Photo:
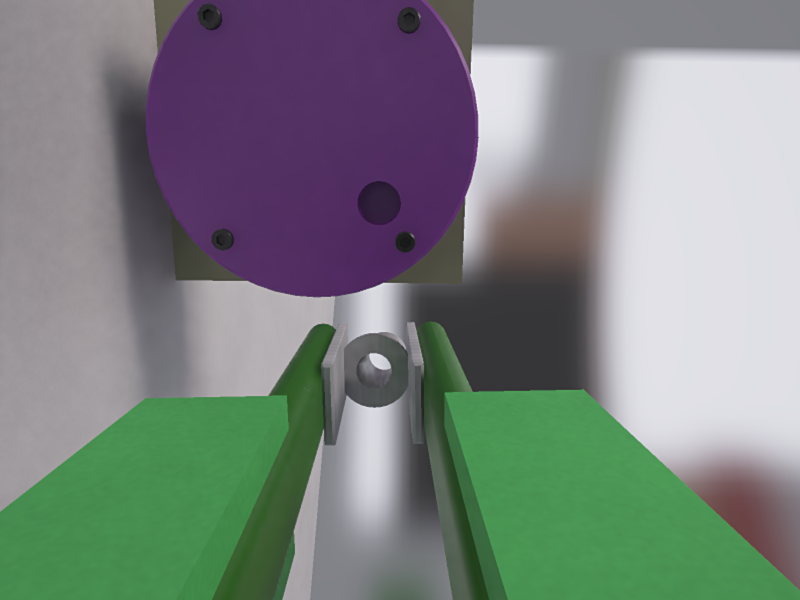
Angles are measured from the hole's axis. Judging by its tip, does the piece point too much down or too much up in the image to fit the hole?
down
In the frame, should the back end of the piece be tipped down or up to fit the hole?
down
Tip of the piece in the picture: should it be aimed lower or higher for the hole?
higher
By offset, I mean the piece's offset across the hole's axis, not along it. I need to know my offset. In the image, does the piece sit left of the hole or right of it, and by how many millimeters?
Right of it, 2 mm
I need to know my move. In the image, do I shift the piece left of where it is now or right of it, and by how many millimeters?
Left of it, 2 mm
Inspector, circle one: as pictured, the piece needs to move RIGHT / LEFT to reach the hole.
Left
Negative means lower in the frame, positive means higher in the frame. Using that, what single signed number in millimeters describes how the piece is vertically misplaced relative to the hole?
-36 mm
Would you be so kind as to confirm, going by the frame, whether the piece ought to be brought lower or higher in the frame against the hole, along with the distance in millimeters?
Higher, 36 mm
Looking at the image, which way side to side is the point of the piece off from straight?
Right
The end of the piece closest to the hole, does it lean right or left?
It leans right.
